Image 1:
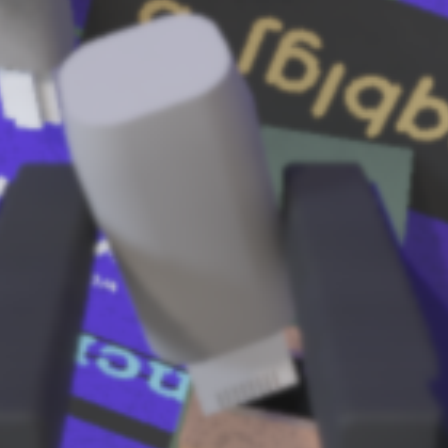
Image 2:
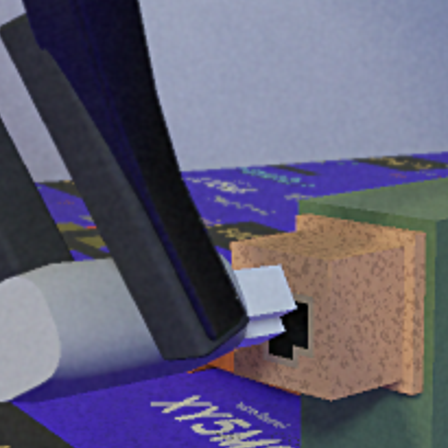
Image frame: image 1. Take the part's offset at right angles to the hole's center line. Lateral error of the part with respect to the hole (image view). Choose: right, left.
Left
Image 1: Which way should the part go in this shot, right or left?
It should go right.
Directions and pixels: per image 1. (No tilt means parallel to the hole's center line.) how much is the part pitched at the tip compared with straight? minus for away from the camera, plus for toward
-4.0°
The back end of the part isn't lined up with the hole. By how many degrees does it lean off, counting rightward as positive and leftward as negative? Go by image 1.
-12.0°
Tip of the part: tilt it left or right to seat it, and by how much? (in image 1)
Left by 12.0°
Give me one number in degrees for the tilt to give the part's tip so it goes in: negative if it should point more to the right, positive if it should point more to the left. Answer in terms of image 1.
+12.0°
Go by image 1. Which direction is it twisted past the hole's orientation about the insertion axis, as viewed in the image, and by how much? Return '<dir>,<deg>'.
counterclockwise,28.8
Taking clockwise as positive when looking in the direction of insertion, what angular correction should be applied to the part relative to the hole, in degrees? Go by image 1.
28.8°
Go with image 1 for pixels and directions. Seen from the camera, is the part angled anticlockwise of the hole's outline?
Yes
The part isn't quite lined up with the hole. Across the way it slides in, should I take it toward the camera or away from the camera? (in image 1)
away
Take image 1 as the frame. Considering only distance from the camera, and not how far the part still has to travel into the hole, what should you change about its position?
Move it farther from the camera
